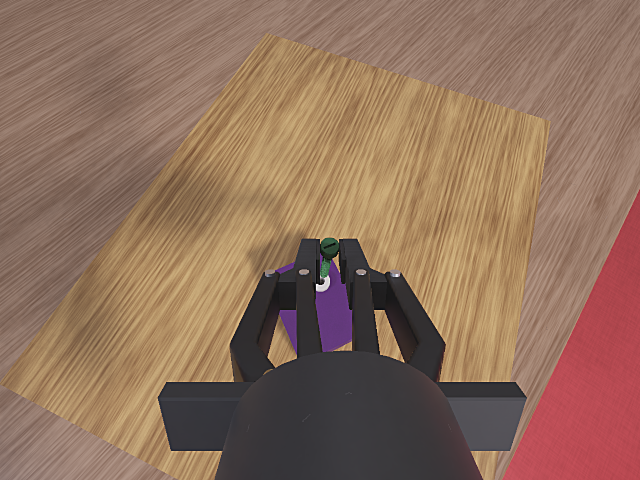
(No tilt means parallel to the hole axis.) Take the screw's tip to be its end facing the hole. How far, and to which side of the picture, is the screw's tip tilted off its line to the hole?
2° to the left
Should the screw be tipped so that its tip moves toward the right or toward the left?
Its tip should move toward the right.
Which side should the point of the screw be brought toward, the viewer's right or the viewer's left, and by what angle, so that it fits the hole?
The viewer's right, 2°
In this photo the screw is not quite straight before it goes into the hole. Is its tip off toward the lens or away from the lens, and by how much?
Toward the lens, 3°
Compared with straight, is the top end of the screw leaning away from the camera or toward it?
Away
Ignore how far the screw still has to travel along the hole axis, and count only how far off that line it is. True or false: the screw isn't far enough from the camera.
False
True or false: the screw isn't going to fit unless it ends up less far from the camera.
True
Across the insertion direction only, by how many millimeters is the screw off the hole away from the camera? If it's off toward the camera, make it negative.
+2 mm
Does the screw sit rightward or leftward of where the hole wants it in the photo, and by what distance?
Rightward, 2 mm
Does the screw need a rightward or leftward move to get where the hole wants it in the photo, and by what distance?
Leftward, 2 mm
